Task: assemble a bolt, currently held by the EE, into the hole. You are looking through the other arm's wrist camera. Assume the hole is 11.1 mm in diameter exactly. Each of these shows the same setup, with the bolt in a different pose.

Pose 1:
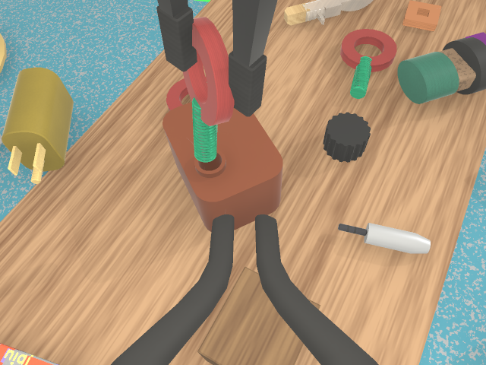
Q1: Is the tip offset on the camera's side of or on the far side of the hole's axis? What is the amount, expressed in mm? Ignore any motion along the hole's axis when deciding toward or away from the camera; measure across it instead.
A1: camera's side, 4.4 mm

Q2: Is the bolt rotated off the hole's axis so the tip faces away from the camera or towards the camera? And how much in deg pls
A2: towards, 6°

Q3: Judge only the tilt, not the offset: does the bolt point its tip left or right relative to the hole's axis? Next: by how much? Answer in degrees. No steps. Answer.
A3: left, 8°
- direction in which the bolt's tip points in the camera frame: [-0.07, 0.63, 0.77]

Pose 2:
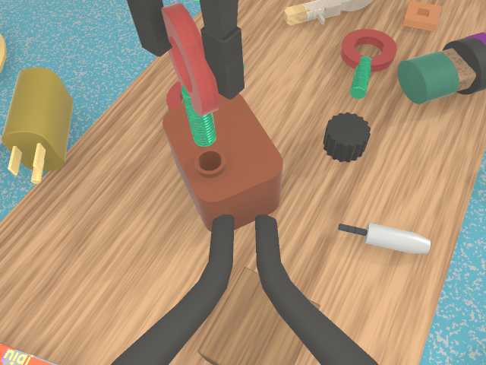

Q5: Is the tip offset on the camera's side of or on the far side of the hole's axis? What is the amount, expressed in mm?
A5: 0.0 mm

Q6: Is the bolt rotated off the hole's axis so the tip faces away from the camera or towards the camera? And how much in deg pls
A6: 0°

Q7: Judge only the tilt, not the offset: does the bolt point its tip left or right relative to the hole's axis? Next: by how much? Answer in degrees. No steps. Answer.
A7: 0°
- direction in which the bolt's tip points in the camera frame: [0.04, 0.52, 0.86]

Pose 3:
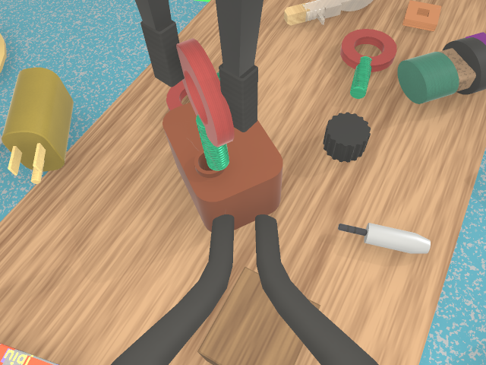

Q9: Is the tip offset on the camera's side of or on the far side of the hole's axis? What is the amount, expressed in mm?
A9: camera's side, 7.9 mm

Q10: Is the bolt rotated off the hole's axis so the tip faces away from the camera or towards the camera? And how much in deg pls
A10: 0°

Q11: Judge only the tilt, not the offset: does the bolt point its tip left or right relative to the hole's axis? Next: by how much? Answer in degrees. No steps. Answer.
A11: right, 1°
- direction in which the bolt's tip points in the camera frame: [0.06, 0.51, 0.86]

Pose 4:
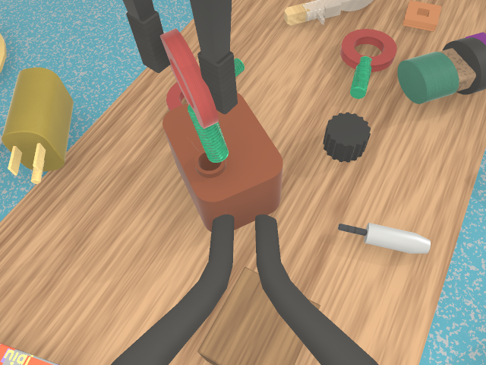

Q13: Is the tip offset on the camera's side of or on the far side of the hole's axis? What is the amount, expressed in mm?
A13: camera's side, 1.7 mm

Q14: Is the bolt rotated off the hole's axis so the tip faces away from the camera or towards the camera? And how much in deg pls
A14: towards, 9°

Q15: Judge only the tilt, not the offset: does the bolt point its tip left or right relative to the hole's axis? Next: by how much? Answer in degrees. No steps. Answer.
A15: right, 8°
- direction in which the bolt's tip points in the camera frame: [0.21, 0.61, 0.76]

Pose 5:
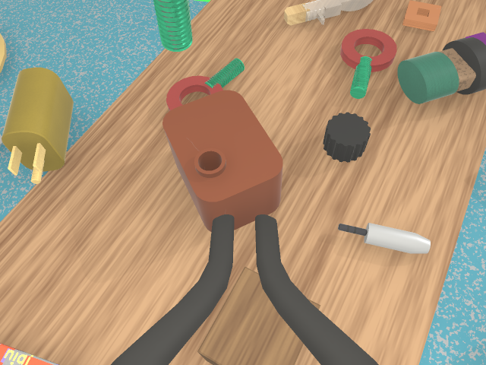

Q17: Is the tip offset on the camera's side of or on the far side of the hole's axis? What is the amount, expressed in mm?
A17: camera's side, 1.5 mm

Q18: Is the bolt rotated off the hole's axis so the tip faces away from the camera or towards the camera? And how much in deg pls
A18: away, 4°

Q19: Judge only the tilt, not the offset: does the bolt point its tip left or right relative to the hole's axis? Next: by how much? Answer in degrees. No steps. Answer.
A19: left, 4°
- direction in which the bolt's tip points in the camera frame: [-0.04, 0.47, 0.88]

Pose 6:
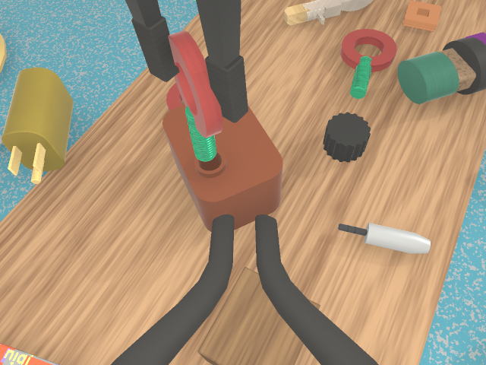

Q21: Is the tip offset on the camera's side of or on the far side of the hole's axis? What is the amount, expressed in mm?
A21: camera's side, 1.5 mm

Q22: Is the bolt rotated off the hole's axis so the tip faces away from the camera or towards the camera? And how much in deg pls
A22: away, 2°

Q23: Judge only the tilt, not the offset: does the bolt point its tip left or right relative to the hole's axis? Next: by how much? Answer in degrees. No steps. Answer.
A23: left, 1°
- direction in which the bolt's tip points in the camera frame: [0.01, 0.49, 0.87]
